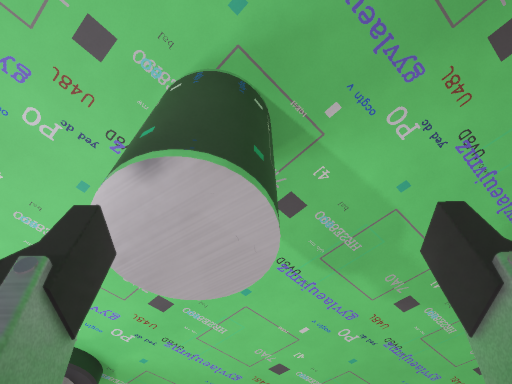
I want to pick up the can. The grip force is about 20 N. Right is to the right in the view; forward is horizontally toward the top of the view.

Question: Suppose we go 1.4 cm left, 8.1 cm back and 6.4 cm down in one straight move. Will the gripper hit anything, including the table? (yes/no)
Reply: yes
